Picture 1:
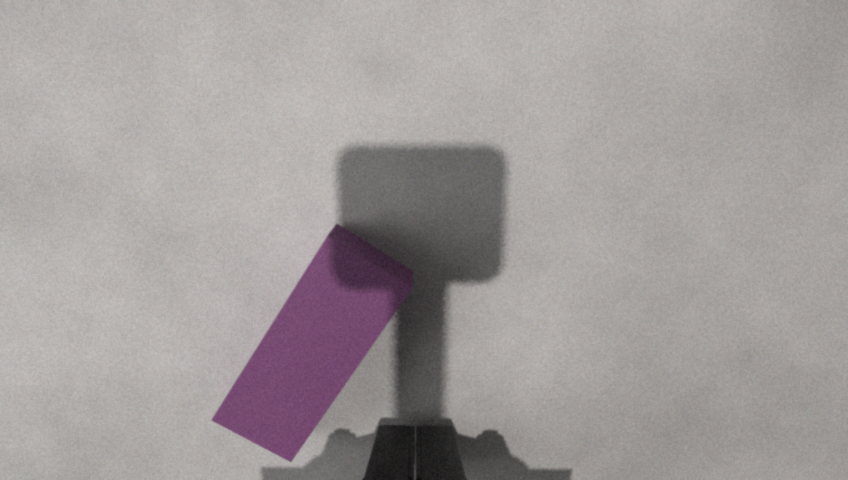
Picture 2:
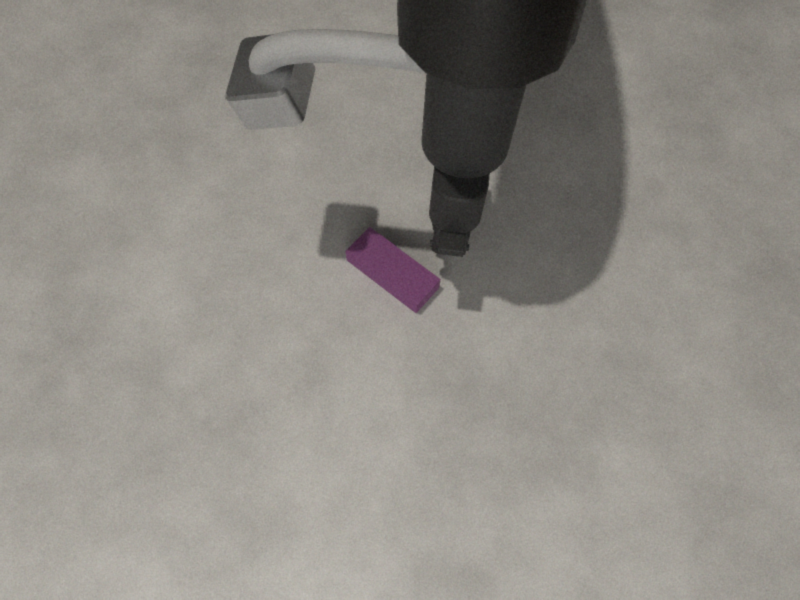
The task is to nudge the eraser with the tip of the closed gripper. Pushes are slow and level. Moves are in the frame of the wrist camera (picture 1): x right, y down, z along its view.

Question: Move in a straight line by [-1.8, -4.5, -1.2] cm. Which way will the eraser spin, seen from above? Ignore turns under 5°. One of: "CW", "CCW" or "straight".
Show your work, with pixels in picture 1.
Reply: The push goes from [415, 450] to [345, 299].
In picture 1, it goes mostly up.
The center of mass is at [313, 344].
The push's line passes right of the center of mass.
Pushing up, right of the center of mass, turns it counterclockwise.
Answer: CCW
